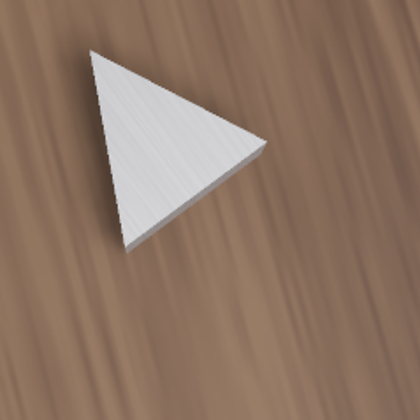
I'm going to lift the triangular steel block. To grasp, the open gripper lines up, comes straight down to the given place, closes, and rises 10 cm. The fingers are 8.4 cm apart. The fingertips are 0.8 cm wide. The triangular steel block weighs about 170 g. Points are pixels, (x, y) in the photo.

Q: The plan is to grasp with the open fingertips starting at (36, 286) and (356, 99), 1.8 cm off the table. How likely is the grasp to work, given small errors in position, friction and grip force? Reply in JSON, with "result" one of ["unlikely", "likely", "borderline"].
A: {"result": "likely"}
